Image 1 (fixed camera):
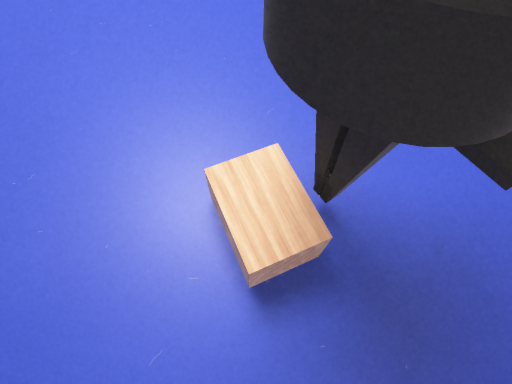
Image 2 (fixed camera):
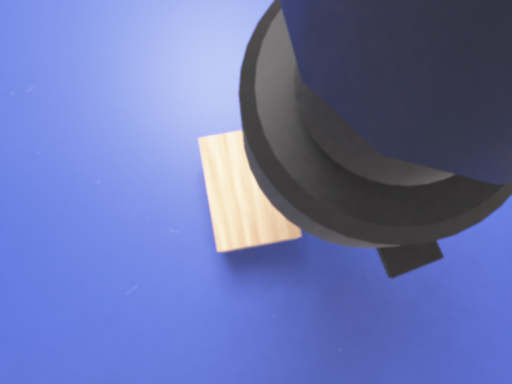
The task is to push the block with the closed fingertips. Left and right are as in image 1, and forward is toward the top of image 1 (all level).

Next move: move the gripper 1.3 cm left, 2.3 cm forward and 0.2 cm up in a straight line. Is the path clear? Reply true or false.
true
